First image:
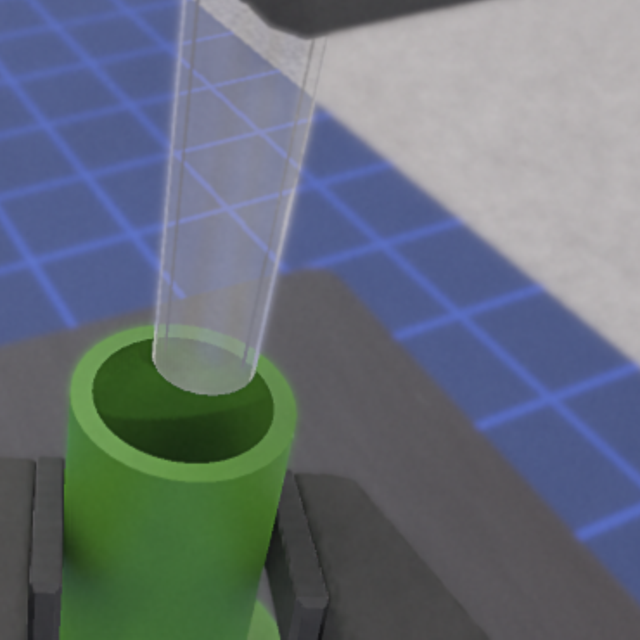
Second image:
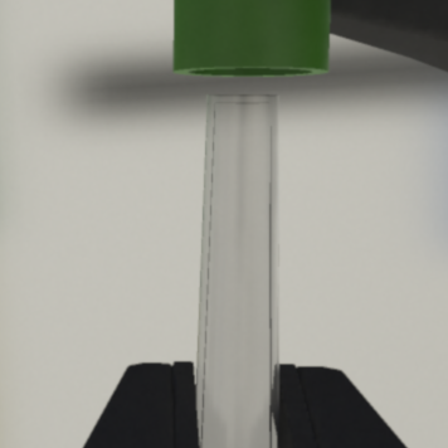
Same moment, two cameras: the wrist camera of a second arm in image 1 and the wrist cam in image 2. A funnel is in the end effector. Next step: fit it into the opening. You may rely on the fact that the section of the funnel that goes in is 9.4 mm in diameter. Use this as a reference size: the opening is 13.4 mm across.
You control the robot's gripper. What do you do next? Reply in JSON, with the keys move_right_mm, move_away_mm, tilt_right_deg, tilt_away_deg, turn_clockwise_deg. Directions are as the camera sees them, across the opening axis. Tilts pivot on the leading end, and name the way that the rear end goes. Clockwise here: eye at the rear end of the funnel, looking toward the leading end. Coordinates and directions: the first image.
{"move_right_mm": -1.2, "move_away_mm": -1.5, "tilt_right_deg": 0, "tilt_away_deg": 0, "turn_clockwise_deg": 0}
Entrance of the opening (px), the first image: (182, 395)
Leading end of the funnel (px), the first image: (203, 359)
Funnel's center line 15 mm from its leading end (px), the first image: (230, 185)
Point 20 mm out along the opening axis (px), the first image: (215, 162)
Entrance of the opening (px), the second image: (249, 72)
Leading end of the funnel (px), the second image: (242, 95)
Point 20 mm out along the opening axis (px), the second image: (245, 254)
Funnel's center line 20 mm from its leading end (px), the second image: (239, 280)
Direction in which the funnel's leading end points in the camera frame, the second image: [0.01, -1.00, -0.06]
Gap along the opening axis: 2.6 mm
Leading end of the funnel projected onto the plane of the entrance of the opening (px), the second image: (243, 71)
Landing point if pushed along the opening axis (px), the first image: (199, 385)
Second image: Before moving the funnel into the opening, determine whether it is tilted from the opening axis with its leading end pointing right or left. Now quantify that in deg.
0.0°
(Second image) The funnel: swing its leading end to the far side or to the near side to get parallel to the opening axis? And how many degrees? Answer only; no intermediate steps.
0.0°
